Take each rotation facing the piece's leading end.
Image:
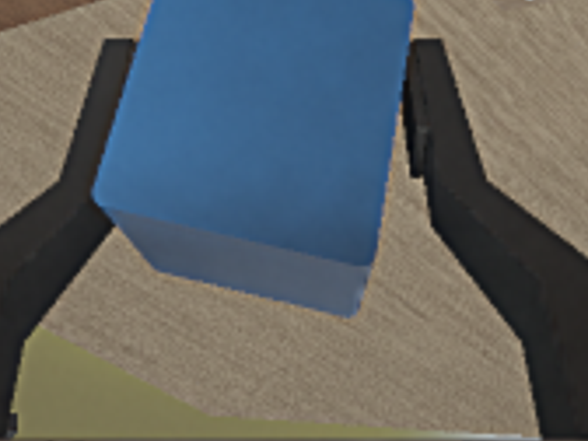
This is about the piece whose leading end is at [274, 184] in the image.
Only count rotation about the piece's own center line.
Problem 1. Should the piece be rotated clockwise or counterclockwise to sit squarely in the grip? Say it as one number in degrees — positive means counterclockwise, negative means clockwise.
-13

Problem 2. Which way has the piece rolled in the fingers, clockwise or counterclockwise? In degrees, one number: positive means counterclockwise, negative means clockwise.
13
